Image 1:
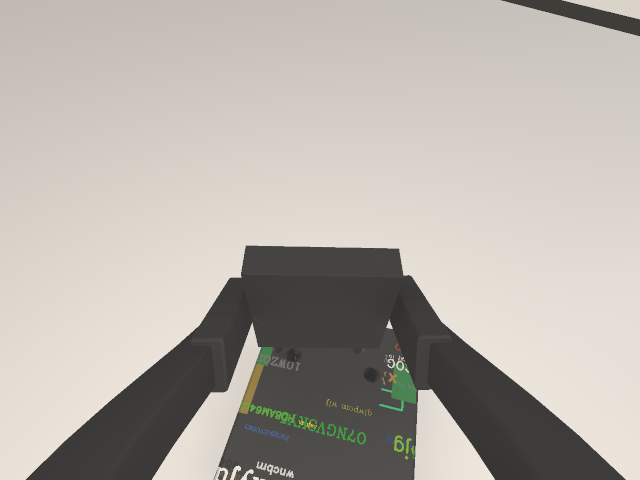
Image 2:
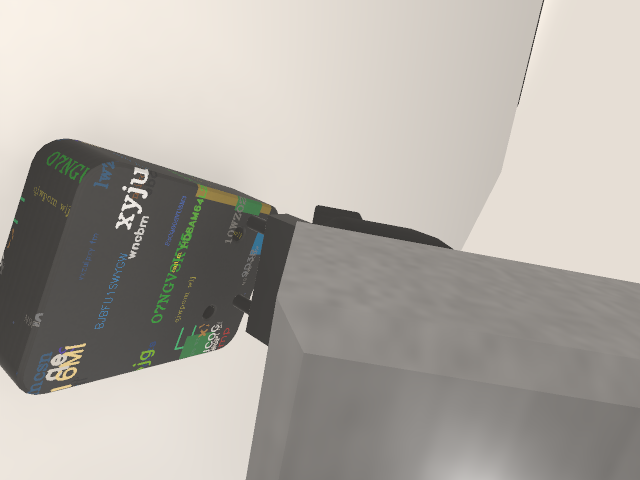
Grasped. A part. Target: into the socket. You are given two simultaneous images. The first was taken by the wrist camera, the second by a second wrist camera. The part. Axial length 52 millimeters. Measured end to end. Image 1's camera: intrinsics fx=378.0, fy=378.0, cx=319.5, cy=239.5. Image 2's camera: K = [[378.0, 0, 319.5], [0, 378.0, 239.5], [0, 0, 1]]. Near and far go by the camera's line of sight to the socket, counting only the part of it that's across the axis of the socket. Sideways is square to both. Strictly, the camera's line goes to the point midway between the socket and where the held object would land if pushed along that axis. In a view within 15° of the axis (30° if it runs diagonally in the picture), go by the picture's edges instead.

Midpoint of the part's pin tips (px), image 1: (318, 348)
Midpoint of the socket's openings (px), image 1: (331, 364)
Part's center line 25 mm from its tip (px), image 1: (319, 313)
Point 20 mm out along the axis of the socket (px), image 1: (338, 336)
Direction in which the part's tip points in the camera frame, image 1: [-0.02, 0.64, 0.77]
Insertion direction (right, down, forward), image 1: [-0.08, 0.67, 0.73]
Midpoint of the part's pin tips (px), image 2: (243, 261)
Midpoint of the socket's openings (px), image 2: (224, 274)
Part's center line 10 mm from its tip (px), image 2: (265, 272)
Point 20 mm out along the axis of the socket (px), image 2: (270, 301)
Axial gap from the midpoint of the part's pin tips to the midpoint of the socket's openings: 2.9 mm
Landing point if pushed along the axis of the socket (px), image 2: (236, 258)
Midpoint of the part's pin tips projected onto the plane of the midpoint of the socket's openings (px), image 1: (317, 351)

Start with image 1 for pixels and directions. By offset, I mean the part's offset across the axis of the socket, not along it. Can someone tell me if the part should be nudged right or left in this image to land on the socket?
It should be nudged right.

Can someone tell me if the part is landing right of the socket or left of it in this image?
It's landing left of it.

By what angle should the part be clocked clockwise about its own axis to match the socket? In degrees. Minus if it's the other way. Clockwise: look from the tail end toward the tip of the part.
+12.6

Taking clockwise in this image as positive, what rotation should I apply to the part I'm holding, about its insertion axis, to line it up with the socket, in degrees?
+12.6°

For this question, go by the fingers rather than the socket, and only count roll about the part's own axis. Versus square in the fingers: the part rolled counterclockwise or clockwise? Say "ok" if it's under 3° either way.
ok

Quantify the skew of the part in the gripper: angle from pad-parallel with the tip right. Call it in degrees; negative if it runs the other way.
-2.1

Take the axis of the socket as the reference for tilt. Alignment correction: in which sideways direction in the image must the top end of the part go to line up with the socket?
Right

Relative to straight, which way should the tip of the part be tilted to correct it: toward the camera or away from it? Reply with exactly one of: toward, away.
toward

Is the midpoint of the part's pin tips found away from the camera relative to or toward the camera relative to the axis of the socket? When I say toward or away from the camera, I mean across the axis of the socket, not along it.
Away

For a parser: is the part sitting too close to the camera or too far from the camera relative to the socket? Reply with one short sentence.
It is too far from the camera.

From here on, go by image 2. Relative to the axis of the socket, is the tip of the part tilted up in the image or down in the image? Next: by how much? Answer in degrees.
1.1° down
